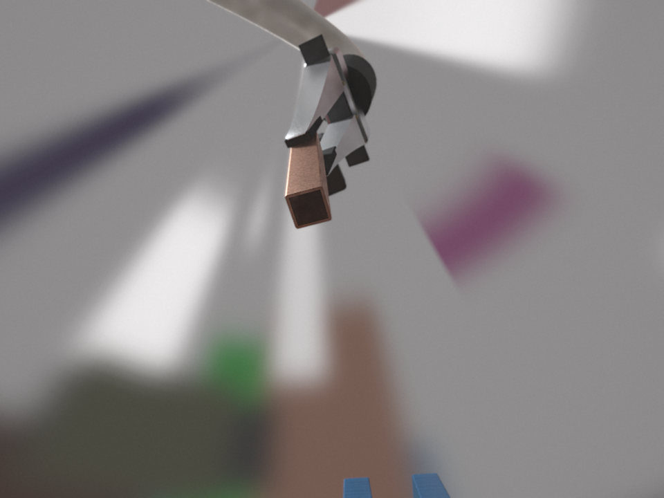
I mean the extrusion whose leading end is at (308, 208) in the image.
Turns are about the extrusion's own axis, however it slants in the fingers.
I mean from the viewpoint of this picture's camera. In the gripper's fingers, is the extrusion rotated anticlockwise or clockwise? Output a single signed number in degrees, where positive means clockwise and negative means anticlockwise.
9

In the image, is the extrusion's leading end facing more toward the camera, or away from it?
toward
